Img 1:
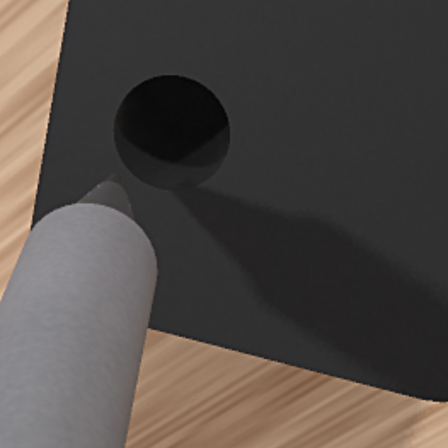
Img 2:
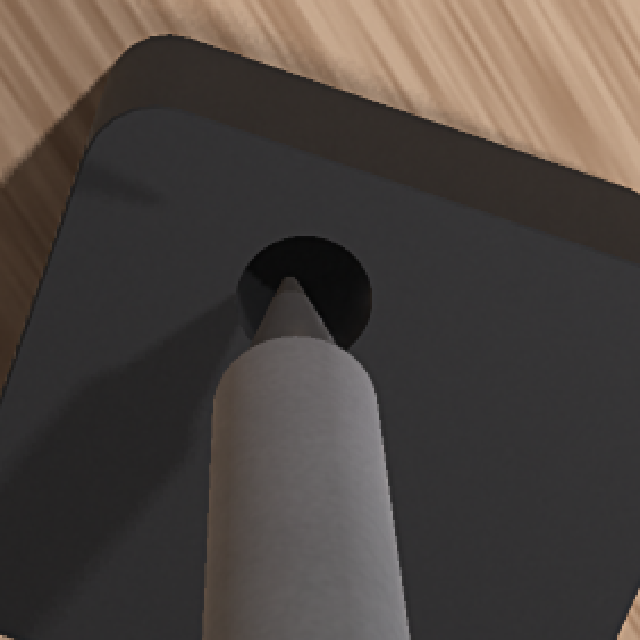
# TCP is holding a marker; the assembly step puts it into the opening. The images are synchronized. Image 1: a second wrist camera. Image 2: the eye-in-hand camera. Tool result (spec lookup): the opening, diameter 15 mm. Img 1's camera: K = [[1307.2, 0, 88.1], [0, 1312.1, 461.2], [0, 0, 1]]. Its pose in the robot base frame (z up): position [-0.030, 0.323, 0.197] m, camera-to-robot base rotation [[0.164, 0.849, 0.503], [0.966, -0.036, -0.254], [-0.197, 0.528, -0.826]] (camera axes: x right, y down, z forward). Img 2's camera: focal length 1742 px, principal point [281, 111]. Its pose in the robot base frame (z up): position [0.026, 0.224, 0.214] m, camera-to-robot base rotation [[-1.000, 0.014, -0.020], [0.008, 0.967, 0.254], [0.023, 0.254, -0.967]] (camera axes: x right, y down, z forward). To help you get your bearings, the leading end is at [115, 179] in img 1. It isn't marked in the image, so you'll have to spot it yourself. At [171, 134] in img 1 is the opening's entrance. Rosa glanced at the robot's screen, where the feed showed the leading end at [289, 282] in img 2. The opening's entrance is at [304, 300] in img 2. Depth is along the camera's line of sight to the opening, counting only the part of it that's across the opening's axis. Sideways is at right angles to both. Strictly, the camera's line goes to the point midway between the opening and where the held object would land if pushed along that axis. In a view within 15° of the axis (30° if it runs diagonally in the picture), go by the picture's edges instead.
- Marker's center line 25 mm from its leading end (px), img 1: [90, 261]
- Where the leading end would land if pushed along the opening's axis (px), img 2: [286, 251]
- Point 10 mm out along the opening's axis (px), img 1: [159, 160]
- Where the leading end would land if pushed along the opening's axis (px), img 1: [129, 152]
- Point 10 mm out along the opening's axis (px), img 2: [307, 335]

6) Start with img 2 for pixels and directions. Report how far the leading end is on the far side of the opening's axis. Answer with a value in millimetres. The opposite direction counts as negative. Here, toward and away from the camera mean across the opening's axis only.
-5.9
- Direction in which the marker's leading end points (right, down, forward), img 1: [0.12, -0.53, 0.84]

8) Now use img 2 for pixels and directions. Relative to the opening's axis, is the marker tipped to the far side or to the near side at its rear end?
Far side

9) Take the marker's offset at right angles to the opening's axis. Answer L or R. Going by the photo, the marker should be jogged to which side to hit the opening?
R
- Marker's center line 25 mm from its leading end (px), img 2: [294, 400]
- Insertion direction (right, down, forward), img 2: [-0.02, -0.25, 0.97]

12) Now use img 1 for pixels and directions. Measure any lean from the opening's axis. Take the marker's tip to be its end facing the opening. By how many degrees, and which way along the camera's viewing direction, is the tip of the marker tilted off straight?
2° away from the camera

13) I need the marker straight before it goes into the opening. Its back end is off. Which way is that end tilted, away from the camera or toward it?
Toward the camera.
